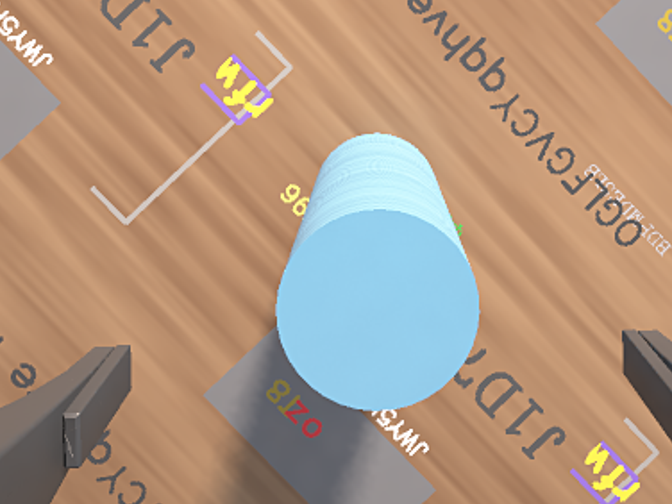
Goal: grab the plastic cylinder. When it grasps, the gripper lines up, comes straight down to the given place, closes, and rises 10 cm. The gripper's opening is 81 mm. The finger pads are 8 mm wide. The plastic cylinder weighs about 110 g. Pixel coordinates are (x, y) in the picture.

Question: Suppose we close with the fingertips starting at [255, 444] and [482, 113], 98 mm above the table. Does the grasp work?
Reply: Yes.
